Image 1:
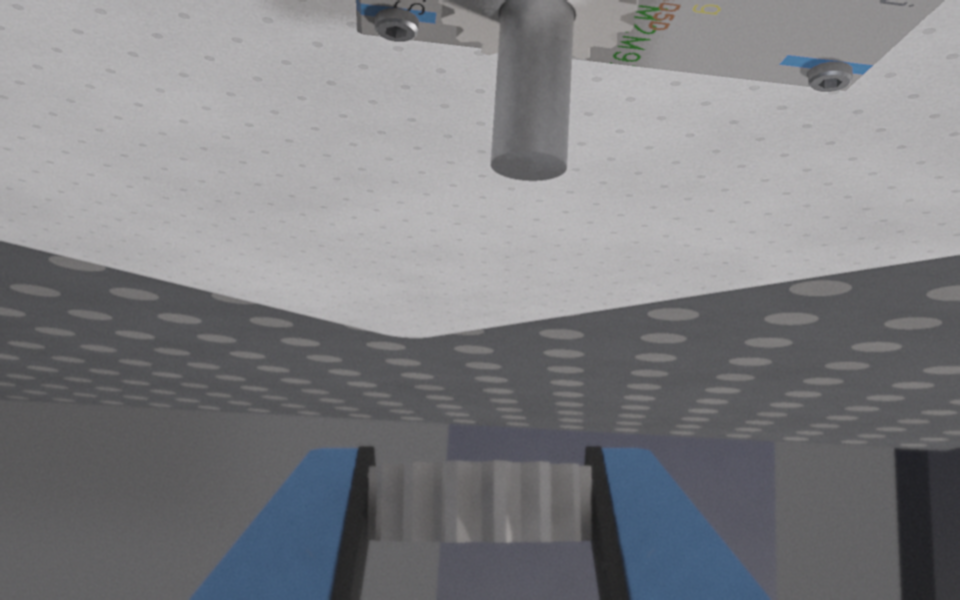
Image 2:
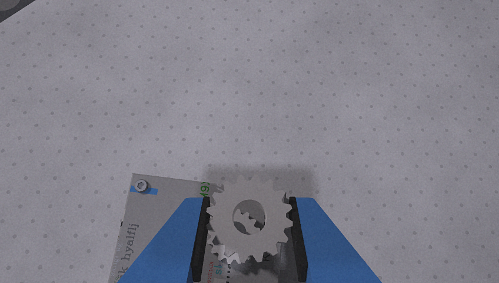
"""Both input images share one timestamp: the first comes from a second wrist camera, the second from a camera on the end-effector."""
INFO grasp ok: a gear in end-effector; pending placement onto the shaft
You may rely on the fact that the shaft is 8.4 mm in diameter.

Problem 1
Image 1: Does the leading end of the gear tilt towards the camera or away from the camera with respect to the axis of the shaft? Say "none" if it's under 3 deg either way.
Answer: none
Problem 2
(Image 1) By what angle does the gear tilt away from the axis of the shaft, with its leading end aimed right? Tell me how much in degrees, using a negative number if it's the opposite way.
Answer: -4
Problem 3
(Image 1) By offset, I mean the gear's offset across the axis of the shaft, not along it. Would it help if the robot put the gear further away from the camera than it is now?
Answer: No
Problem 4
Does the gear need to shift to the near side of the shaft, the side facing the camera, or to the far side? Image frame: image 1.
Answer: near
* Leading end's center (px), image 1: (480, 467)
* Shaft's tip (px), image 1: (528, 166)
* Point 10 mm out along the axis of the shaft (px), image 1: (523, 254)
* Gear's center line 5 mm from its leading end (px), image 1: (480, 518)
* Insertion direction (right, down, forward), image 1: [0.07, -0.97, 0.24]
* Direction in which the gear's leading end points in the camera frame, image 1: [0.00, -0.97, 0.24]
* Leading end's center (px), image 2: (249, 219)
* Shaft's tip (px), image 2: (235, 233)
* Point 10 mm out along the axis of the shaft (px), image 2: (235, 231)
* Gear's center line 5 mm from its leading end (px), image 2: (249, 217)
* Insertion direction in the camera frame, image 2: [-0.07, 0.31, 0.95]
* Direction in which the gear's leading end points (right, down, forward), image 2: [0.00, 0.32, 0.95]
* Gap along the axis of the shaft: 32 mm
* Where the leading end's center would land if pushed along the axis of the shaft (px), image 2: (243, 228)
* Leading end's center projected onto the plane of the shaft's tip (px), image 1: (499, 171)
